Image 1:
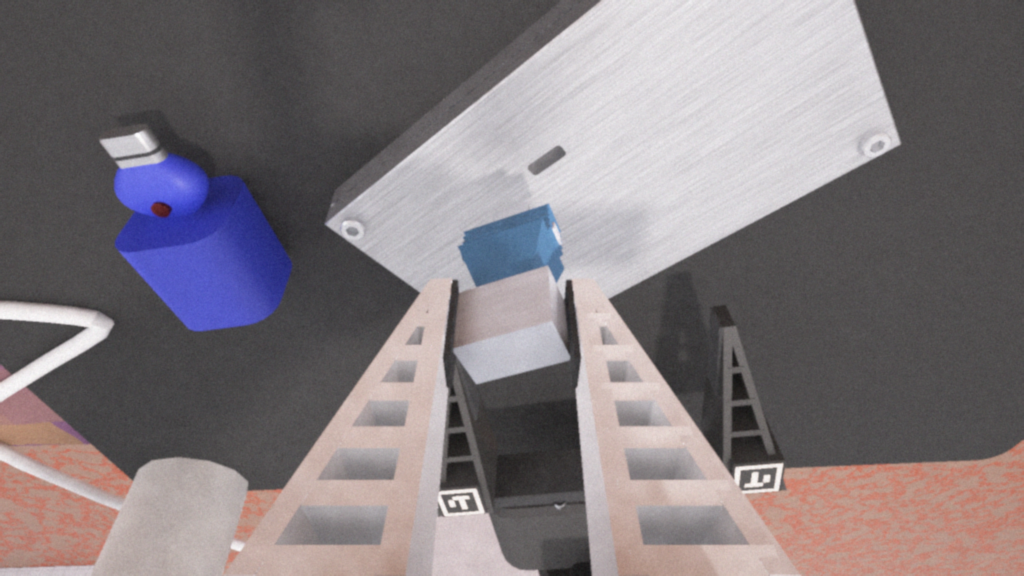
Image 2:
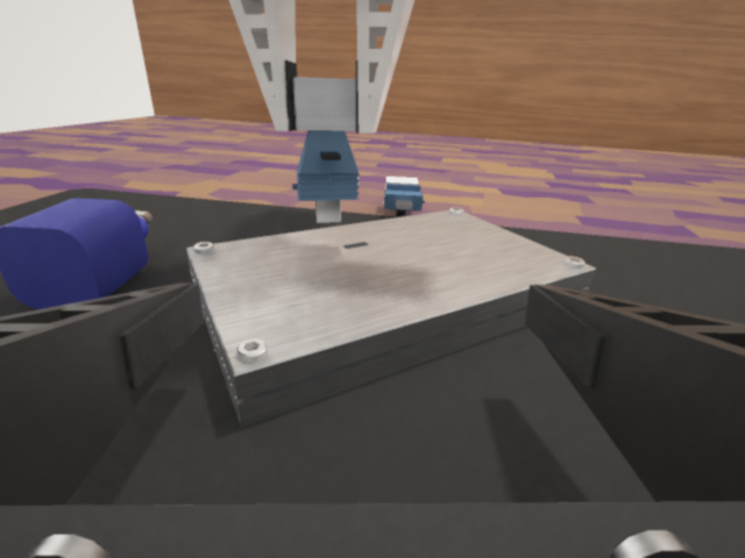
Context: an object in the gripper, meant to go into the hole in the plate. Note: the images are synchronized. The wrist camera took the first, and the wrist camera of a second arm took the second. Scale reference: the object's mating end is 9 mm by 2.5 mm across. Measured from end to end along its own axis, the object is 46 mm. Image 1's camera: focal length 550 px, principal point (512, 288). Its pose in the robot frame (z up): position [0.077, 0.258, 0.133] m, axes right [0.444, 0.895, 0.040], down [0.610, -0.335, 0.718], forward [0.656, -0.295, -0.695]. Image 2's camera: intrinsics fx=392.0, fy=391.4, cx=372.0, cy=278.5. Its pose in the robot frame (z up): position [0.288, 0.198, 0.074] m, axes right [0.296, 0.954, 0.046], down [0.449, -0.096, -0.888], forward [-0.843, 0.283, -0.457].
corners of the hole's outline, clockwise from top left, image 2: (341, 245), (365, 241), (370, 245), (346, 249)
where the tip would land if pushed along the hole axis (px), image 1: (510, 184)
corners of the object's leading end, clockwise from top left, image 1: (493, 212), (526, 201), (530, 209), (497, 220)
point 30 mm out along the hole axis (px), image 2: (358, 166)
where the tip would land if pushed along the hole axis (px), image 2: (328, 249)
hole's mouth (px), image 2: (356, 245)
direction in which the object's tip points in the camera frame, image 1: [0.00, -0.67, 0.74]
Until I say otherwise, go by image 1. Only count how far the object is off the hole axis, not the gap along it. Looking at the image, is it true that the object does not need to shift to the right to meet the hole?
No
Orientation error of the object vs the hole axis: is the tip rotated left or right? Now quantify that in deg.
2° right
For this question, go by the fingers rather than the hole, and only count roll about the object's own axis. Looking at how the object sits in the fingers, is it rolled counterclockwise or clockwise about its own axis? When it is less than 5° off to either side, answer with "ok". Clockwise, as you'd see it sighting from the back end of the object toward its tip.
counterclockwise
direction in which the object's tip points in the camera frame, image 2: [-0.02, 0.92, 0.39]
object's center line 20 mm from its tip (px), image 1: (512, 263)
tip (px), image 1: (512, 210)
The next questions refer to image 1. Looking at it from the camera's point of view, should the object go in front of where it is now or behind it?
front
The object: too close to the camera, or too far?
Too far
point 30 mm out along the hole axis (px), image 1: (558, 239)
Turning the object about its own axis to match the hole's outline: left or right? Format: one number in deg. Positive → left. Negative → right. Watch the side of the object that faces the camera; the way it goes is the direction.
17
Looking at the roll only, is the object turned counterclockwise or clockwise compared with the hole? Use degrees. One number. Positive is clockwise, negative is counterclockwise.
17
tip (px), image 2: (328, 221)
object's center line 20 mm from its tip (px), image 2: (327, 164)
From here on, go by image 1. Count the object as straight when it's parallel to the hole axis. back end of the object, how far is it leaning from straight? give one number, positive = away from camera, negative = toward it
-4°
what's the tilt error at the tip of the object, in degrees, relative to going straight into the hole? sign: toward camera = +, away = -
-4°
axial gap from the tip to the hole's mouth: 11.0 mm
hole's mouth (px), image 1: (546, 160)
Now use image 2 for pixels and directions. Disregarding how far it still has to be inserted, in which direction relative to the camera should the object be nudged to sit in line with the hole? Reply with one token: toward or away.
away
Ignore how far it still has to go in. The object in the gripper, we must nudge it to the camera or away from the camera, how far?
Away from the camera, 4.7 mm.
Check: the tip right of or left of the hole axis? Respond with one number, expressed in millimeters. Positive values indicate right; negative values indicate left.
-10.4
